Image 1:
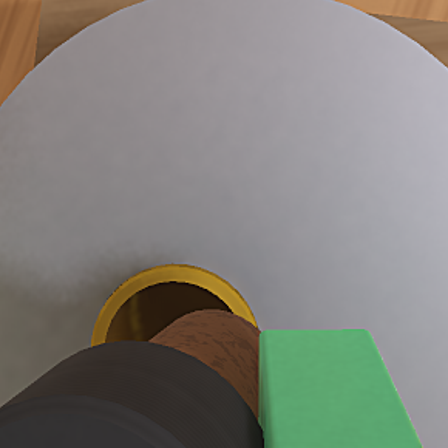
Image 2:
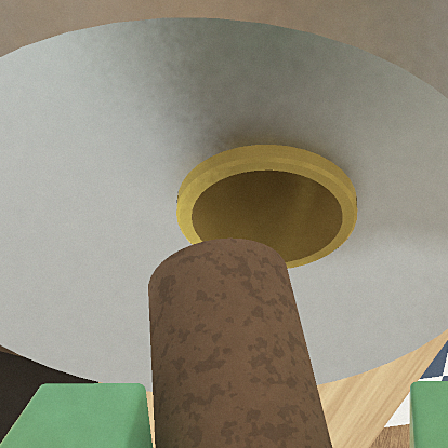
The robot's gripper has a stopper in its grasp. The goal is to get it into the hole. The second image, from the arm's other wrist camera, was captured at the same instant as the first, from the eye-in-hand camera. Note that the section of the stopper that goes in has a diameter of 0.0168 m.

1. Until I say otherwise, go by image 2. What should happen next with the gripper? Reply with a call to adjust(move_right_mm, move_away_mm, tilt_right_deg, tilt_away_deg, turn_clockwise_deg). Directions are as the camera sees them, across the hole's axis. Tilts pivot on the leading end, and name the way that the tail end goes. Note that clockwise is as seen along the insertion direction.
adjust(5.2, -0.2, -9, 2, 0)
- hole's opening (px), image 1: (175, 353)
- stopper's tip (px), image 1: (214, 376)
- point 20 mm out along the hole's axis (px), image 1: (158, 402)
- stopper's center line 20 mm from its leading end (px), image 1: (170, 437)
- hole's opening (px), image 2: (267, 219)
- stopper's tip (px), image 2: (218, 282)
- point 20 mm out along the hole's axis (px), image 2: (265, 373)
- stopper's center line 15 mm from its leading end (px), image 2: (236, 404)
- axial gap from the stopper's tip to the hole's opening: 0.0088 m
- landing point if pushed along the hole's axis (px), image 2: (222, 219)
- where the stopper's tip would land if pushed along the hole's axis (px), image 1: (217, 356)
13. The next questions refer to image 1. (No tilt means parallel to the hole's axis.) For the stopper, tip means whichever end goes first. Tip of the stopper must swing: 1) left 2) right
1
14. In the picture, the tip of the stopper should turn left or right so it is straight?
left
